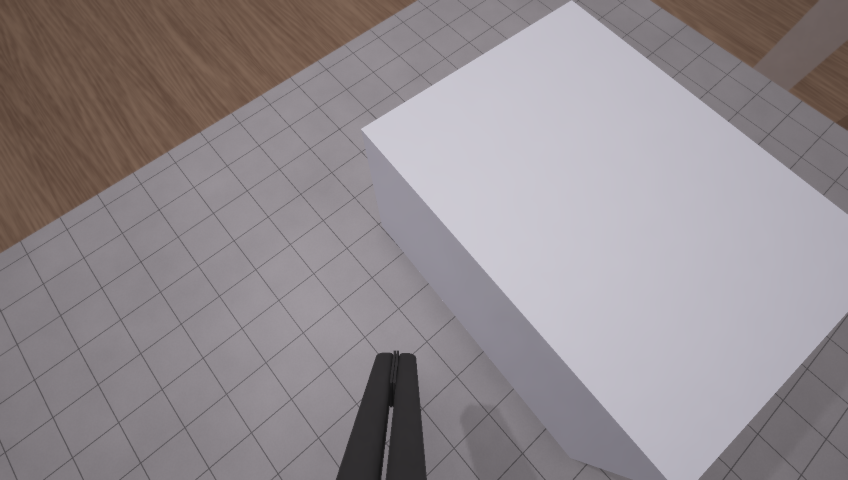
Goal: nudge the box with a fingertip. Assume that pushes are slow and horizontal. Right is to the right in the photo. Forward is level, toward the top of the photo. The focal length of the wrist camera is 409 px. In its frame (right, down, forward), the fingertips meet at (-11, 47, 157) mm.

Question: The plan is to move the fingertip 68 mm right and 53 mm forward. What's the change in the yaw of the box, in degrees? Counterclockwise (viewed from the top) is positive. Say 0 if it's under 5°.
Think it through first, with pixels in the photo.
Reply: The push goes from (396, 362) to (556, 235).
In the photo, it goes mostly right.
The center of mass is at (570, 236). Projected to the push's height, it's at (590, 213).
The push's line passes through the center of mass.
Pushing right, through the center of mass, slides it with almost no turn.
Answer: 0

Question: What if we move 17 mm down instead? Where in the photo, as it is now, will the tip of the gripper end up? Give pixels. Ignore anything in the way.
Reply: (398, 366)

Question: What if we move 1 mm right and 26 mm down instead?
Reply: (401, 368)
